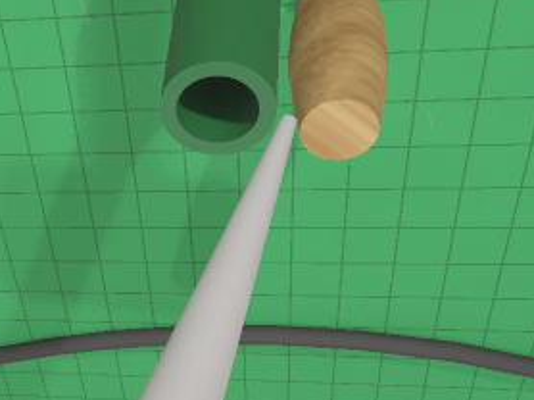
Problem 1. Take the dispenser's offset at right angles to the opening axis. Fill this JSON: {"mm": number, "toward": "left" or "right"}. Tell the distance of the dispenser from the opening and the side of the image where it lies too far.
{"mm": 9.6, "toward": "right"}
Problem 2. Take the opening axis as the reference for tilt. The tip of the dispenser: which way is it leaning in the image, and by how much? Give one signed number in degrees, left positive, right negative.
-15°
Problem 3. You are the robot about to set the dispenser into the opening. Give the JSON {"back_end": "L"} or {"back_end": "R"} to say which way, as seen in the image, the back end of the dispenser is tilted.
{"back_end": "L"}
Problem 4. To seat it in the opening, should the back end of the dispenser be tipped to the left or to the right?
right
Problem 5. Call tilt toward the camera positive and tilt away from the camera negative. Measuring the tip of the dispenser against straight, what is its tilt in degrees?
+14°
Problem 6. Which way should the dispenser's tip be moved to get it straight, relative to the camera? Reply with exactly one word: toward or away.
away
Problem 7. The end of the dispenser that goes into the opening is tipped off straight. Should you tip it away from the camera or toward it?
away
